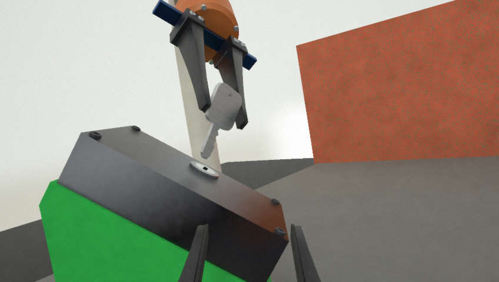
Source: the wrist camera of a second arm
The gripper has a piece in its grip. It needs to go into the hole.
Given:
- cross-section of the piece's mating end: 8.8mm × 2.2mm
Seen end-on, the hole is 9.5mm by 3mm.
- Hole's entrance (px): (205, 168)
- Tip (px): (203, 158)
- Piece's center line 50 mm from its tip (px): (230, 90)
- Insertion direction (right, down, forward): [-0.47, 0.88, 0.09]
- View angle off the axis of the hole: 78°
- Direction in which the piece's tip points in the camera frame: [-0.35, 0.92, -0.18]
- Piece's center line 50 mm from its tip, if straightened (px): (239, 90)
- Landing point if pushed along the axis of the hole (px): (199, 166)
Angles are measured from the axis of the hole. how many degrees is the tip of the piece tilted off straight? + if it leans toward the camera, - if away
+16°
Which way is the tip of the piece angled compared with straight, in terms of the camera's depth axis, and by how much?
Toward the camera, 16°
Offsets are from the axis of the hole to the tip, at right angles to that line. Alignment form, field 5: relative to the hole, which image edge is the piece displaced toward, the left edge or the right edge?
Left edge
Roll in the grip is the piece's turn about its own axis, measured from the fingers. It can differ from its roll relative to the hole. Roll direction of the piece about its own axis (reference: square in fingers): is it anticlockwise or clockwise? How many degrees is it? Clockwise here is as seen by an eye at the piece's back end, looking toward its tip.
Unclear from this view: somewhere between 2° anticlockwise and 37° anticlockwise. A closer look or another angle would help.
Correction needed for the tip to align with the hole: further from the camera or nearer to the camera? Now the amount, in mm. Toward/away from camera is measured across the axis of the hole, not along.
Can't tell exactly from this view: somewhere between 2.0 mm nearer and 12.0 mm further. I'd look again from closer, or from another side.
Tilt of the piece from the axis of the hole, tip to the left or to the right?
Right
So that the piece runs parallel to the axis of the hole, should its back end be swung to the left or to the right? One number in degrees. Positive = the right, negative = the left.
6
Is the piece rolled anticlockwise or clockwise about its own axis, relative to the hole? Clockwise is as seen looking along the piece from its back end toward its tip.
Clockwise
